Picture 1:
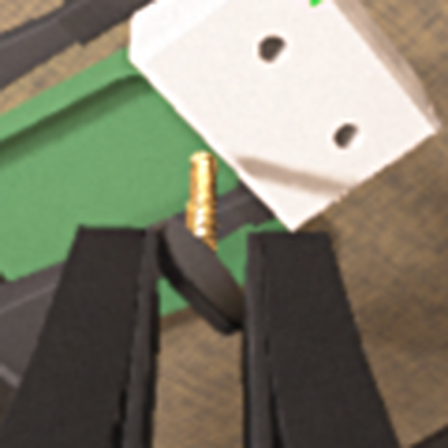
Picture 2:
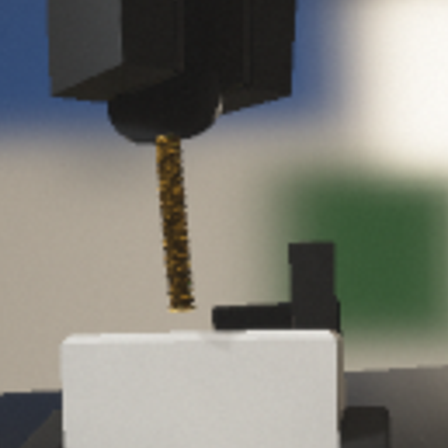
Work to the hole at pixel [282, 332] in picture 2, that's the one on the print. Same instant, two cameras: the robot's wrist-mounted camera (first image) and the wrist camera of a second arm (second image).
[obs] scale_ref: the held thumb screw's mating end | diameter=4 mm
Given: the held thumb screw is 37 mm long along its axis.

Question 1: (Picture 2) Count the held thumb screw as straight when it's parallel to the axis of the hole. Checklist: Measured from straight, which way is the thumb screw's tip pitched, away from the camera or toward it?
The tip is pitched 2° toward the camera.
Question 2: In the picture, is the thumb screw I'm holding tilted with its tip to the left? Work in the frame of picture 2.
No
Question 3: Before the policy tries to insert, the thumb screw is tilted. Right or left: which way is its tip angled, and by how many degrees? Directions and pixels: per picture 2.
Right, 5 degrees
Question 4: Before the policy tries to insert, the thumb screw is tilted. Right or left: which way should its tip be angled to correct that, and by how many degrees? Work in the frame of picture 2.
Left, 5 degrees
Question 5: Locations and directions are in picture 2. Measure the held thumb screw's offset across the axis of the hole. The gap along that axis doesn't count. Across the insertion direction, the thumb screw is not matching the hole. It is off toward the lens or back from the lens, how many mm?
Toward the lens, 17 mm.
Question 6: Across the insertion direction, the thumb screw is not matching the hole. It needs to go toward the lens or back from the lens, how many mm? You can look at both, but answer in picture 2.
Back from the lens, 17 mm.
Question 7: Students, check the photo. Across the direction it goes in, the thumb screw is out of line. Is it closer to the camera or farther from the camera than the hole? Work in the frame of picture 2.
Closer
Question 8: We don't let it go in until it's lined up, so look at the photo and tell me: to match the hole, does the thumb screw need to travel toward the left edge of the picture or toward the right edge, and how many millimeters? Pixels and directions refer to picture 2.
Toward the right edge, 15 mm
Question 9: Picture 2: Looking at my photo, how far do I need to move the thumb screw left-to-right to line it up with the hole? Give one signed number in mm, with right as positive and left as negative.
+15 mm
